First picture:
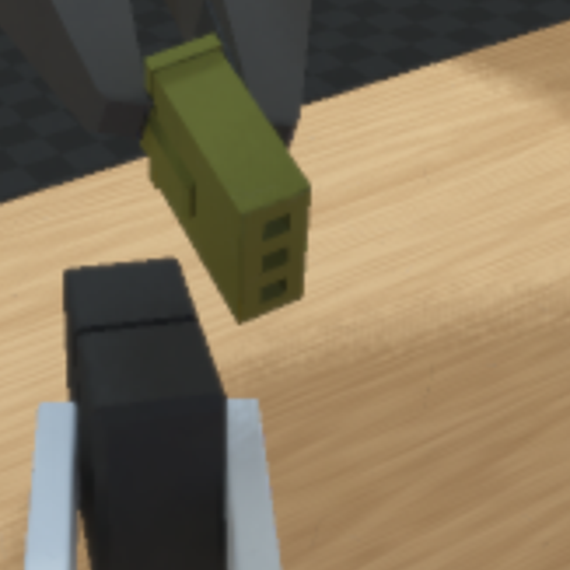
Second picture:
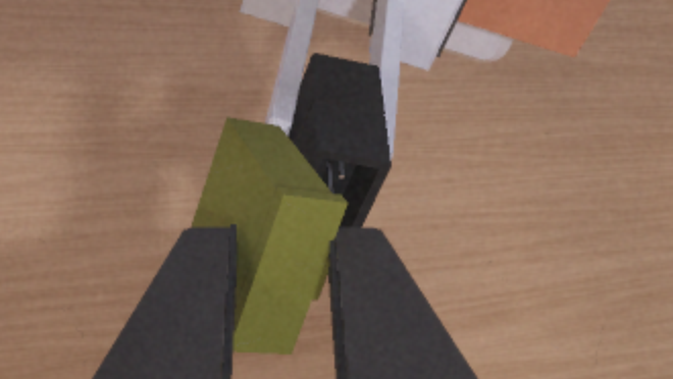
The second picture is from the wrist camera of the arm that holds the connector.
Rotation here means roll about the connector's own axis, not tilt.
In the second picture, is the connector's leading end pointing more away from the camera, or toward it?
Away

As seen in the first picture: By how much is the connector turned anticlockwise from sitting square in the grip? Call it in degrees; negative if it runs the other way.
+19.0

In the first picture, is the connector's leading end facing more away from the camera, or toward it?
Toward

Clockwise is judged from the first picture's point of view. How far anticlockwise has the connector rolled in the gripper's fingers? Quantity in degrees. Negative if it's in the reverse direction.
+19.0

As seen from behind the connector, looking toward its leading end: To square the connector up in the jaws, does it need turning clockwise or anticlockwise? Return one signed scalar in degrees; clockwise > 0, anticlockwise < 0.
-19.0
